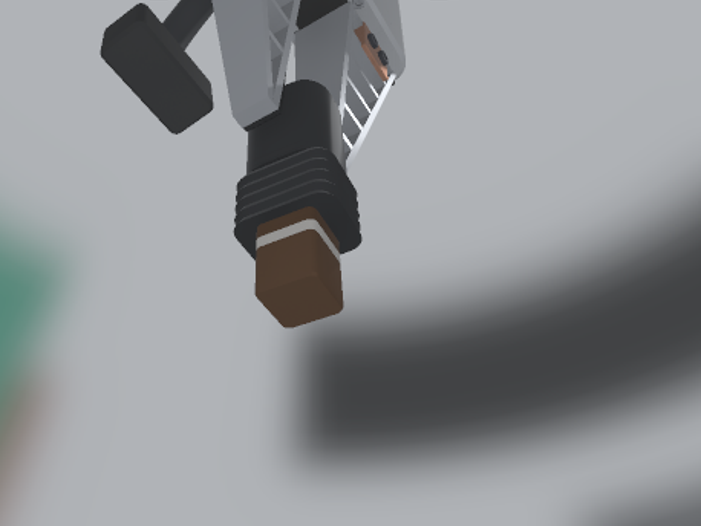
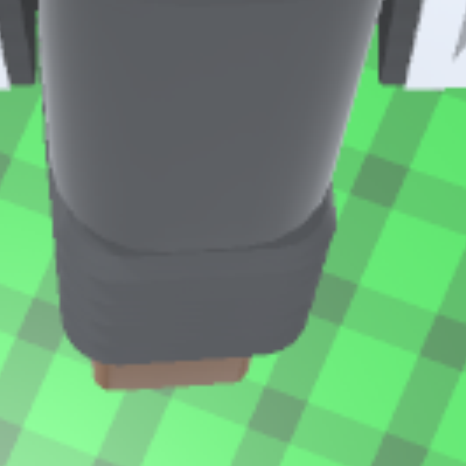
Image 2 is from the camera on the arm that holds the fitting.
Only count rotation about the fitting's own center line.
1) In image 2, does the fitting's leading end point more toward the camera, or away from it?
Away
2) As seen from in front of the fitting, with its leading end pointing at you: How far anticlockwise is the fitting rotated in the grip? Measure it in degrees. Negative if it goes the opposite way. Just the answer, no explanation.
-6
